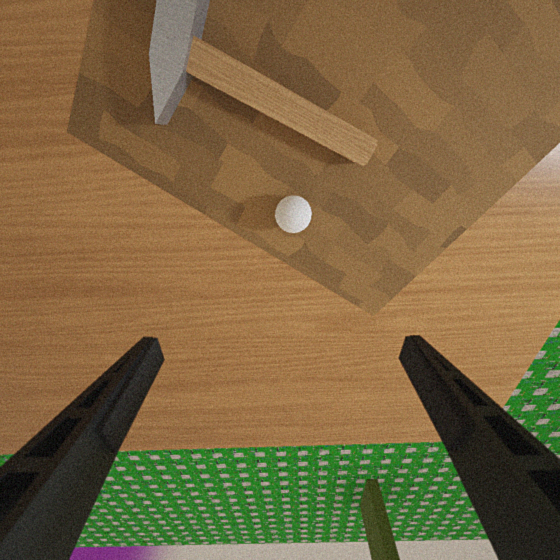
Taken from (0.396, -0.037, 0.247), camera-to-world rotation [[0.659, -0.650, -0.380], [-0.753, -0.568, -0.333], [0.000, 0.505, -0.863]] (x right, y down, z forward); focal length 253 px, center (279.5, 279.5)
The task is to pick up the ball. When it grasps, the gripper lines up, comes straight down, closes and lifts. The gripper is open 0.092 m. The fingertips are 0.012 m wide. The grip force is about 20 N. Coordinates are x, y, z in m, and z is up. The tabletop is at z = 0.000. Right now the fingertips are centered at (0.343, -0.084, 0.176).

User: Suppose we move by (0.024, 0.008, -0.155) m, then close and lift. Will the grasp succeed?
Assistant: No
